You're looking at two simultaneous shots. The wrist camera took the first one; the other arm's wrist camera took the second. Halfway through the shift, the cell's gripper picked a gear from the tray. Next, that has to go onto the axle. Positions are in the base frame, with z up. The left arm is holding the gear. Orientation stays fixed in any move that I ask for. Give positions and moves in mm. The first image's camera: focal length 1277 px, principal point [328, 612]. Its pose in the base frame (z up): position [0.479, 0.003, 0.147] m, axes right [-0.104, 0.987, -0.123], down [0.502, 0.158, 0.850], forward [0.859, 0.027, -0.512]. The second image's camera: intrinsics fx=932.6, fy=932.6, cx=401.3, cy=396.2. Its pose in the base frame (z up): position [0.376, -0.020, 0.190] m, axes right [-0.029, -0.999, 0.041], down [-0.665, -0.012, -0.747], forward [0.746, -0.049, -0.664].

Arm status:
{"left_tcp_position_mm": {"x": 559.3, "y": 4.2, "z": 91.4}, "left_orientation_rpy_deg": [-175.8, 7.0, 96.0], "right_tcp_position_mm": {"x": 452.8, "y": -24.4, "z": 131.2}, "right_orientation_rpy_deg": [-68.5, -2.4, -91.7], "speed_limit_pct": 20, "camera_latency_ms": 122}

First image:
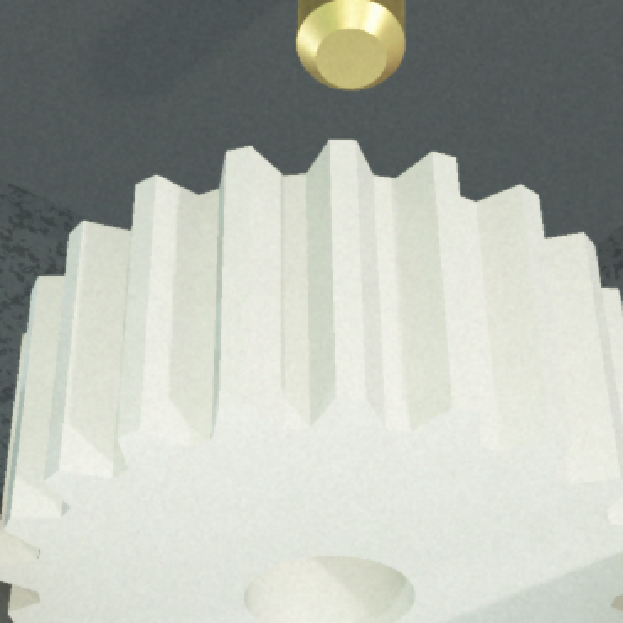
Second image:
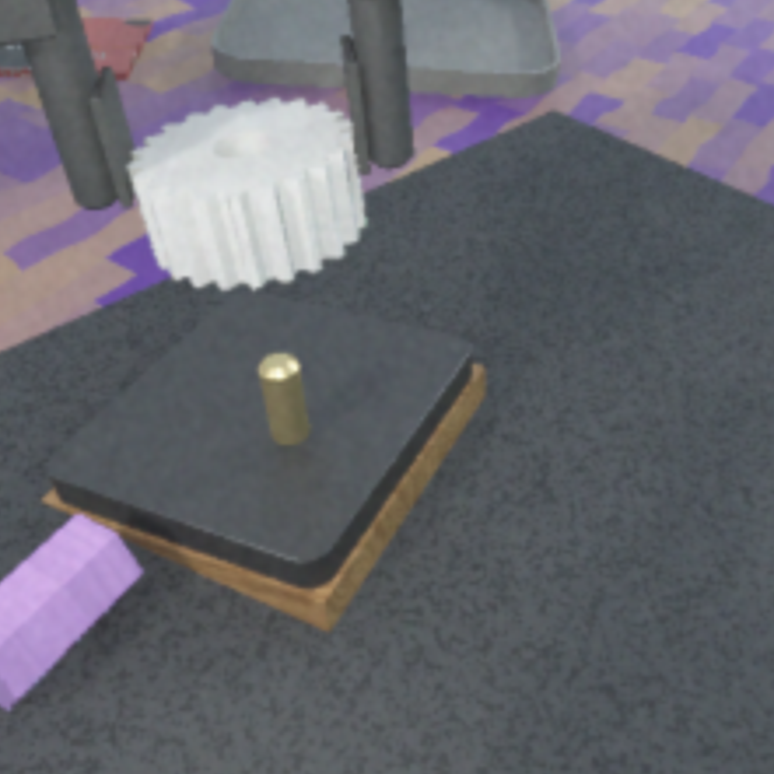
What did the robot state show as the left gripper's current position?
{"x": 559.3, "y": 4.2, "z": 91.4}
